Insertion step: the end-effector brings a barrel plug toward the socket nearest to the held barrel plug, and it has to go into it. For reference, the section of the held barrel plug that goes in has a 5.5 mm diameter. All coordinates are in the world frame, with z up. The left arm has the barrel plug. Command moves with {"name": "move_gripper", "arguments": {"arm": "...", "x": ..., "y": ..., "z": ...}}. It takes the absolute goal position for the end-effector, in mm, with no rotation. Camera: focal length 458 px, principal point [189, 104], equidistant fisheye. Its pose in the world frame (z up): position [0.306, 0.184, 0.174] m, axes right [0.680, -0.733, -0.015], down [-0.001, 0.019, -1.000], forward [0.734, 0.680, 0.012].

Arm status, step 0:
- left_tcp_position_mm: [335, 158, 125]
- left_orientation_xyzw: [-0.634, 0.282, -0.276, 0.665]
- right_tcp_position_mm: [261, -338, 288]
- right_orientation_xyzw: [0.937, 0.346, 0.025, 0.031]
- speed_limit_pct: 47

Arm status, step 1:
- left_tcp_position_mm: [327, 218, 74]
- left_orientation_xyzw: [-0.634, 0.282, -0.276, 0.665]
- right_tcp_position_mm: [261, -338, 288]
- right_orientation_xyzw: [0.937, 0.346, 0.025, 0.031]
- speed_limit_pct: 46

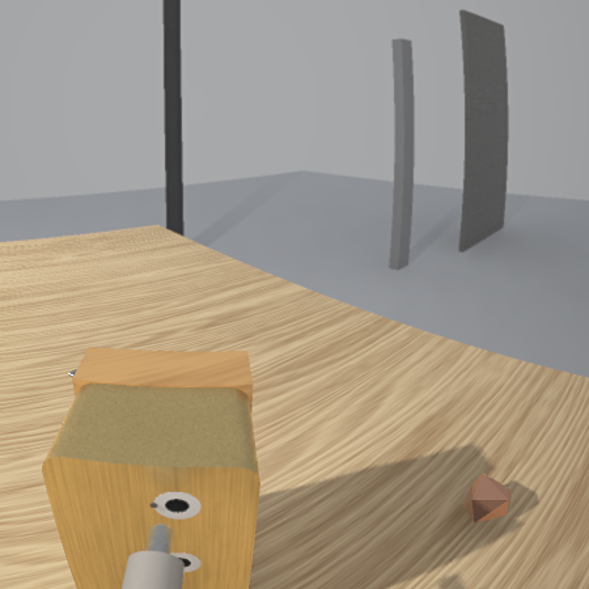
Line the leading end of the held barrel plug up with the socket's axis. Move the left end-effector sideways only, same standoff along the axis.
{"name": "move_gripper", "arguments": {"arm": "left", "x": 329, "y": 216, "z": 73}}
